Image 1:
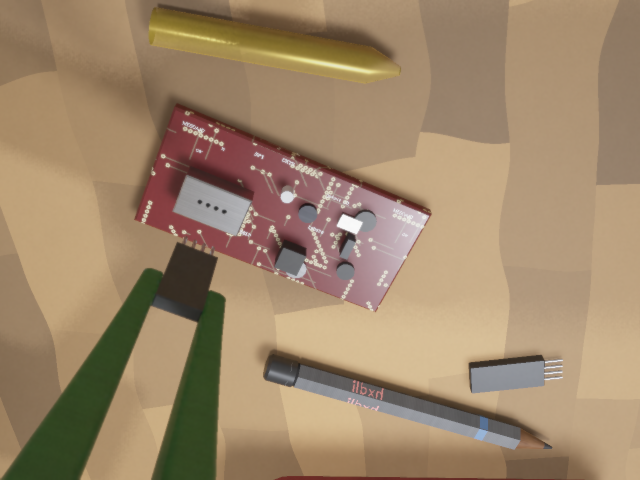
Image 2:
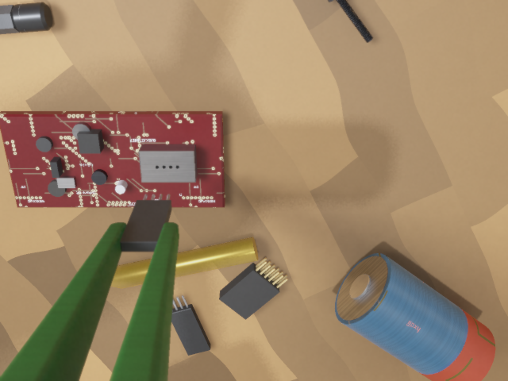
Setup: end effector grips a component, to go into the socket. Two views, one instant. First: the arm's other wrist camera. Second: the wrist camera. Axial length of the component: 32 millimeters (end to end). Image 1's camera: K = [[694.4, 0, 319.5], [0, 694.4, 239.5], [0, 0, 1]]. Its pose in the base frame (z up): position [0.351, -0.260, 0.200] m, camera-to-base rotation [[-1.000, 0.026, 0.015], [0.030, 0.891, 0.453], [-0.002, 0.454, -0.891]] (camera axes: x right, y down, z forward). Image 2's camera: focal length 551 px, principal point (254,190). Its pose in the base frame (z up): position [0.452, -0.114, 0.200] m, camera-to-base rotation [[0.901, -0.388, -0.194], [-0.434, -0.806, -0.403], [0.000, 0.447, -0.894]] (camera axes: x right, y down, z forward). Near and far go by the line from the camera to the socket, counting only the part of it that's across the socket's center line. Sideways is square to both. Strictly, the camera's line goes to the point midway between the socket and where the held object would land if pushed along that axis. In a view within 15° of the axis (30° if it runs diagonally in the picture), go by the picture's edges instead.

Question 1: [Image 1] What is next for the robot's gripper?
It's lined up and straight, so guide it straight in.
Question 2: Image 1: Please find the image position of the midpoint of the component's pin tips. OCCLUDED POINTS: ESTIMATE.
(199,242)
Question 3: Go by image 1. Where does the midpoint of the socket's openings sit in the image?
(212,207)
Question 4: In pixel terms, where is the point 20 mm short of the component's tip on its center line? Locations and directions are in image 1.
(186,281)
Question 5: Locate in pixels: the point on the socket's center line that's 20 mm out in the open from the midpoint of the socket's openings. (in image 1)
(201,237)
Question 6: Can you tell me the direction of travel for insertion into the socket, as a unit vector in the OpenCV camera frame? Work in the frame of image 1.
[0.00, -0.45, 0.89]
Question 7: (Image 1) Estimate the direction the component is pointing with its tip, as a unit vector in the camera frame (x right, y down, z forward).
[0.01, -0.45, 0.89]
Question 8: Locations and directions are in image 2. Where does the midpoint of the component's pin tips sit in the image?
(157,195)
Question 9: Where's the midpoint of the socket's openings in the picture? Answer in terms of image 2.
(167,167)
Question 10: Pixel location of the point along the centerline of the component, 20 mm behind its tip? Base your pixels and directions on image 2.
(147,225)
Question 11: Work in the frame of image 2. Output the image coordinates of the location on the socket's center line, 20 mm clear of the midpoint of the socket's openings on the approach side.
(159,191)
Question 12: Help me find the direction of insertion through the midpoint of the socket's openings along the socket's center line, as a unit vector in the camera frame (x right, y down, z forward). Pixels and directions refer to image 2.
[0.00, -0.45, 0.89]
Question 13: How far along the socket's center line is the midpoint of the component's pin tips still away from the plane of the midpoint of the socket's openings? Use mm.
23 mm
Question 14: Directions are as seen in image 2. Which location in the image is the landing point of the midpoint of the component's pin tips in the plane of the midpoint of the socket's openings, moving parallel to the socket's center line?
(167,167)
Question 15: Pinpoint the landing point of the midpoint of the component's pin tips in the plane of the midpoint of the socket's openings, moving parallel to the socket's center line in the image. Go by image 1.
(211,207)
